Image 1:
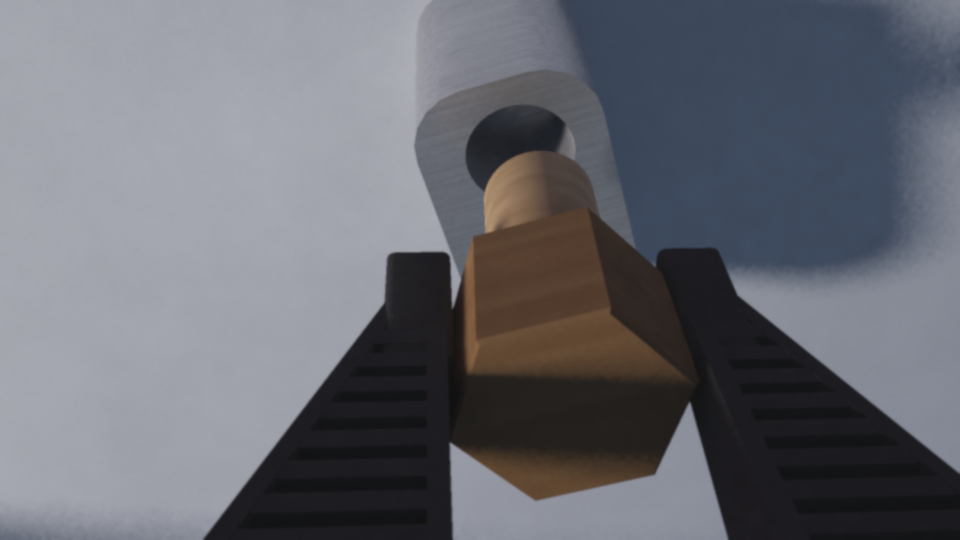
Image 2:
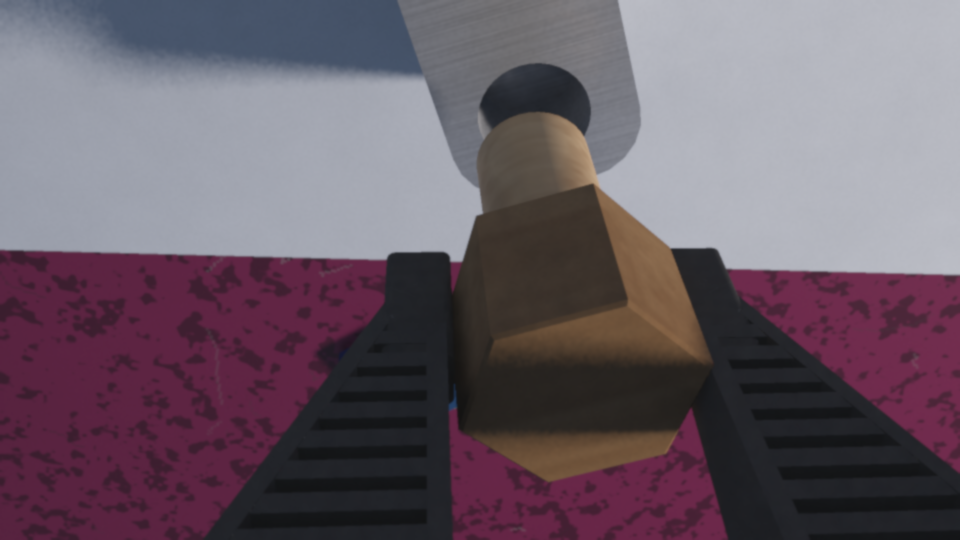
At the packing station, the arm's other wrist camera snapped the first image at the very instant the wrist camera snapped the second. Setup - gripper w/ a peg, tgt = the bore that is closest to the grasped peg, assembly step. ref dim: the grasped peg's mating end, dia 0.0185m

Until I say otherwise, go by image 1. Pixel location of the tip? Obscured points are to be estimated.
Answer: [538, 196]

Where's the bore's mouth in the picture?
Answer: [520, 154]

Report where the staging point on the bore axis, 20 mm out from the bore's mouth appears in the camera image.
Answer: [530, 213]

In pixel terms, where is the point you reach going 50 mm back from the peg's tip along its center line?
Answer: [566, 386]

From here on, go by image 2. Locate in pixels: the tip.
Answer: [531, 156]

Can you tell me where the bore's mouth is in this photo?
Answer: [534, 116]

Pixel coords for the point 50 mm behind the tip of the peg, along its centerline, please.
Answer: [578, 370]

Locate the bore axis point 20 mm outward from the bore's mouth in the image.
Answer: [546, 172]

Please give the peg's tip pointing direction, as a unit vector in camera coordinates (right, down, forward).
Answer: [-0.07, -0.62, 0.78]

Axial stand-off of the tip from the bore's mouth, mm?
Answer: 15 mm

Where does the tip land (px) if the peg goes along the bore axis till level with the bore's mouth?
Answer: [524, 116]

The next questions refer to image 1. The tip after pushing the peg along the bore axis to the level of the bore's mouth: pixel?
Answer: [530, 154]

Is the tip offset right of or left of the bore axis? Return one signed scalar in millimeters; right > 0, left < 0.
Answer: 2

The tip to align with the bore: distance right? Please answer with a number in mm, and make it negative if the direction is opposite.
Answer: -2

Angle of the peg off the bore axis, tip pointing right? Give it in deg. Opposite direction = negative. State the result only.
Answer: 1

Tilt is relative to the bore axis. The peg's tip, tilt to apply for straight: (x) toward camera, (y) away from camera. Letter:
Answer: x

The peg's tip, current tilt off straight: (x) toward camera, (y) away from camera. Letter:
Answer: y
